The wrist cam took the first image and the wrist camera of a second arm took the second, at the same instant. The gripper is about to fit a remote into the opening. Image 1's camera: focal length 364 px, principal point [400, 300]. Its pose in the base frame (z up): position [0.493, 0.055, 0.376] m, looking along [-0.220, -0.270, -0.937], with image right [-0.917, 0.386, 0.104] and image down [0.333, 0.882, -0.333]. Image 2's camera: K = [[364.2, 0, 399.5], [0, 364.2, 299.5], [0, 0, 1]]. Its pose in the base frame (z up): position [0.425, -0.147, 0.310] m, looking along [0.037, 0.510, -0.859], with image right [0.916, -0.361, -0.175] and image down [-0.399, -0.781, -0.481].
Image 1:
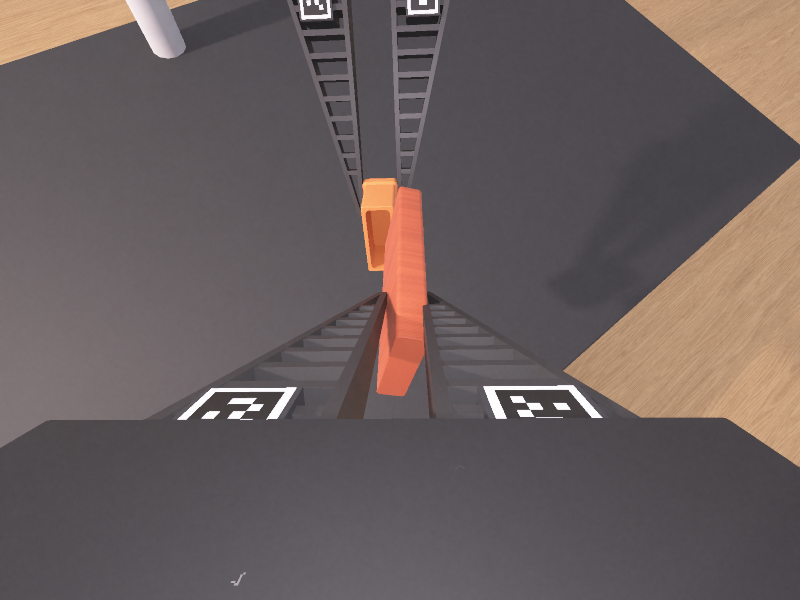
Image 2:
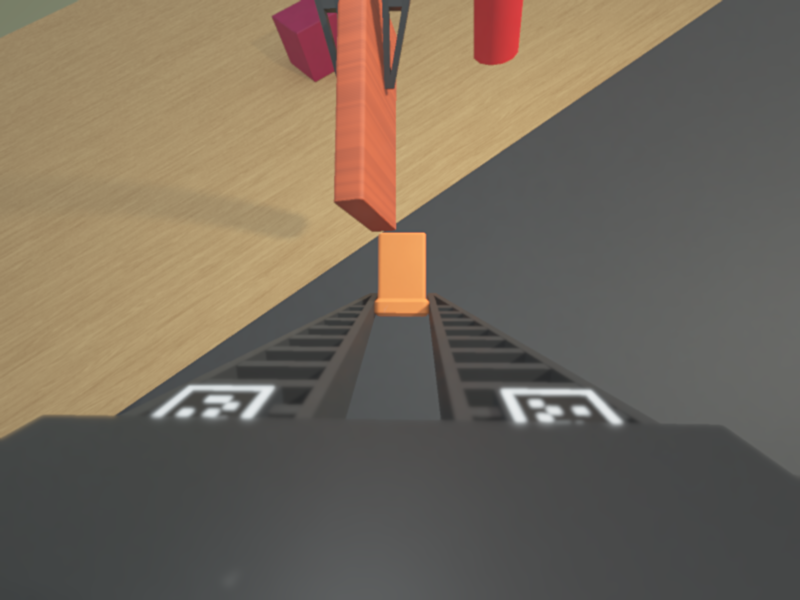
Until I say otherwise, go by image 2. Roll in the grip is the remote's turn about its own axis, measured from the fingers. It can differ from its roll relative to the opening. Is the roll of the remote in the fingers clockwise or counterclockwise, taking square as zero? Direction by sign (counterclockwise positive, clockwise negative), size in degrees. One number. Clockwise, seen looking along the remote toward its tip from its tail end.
-15

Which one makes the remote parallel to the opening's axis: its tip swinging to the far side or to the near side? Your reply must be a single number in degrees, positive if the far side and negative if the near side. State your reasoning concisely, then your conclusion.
Tip at [368, 217]
50 mm back along its center line: [369, 104]
If it were straight, that would be at [369, 100]
The difference has a component of 3.7 px to the far side
At about 1.4 px/mm, that's 3.7 / 1.4 = 2.6 mm
Its tail end leans asin(2.6 / 50) = 3° that way, so its tip points to the near side
Final answer: 3

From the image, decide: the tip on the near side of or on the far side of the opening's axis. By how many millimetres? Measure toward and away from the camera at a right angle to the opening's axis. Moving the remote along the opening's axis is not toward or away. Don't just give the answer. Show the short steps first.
Image 2: tip at [368, 217], opening at [403, 244]
Image 1: tip at [402, 220], opening at [380, 241]
Let g be the gap along the axis, d the offset away from image 2's camera, and s the offset to the right in image 2
s ≈ -15.5 mm
In image 2 it looks 10.9 mm out along the axis: 0.98 g - 0.2 d - 0.01 s = 10.9
In image 1 it looks -12.9 mm out along the axis: 0.58 g + 0.79 d + 0.18 s = -12.9
Solving: g = 7.3 mm, d = -18.1 mm
Final answer: 18.1 mm to the near side

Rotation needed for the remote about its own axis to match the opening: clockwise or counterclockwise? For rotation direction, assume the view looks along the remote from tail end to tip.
counterclockwise
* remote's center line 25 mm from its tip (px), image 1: [401, 248]
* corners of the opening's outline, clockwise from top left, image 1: [364, 210], [389, 209], [393, 268], [371, 268]
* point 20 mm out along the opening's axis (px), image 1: [378, 261]
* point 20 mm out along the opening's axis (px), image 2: [403, 202]
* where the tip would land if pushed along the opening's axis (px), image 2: [367, 235]
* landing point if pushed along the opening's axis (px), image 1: [402, 213]

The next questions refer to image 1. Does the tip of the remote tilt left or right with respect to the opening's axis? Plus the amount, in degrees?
1° left
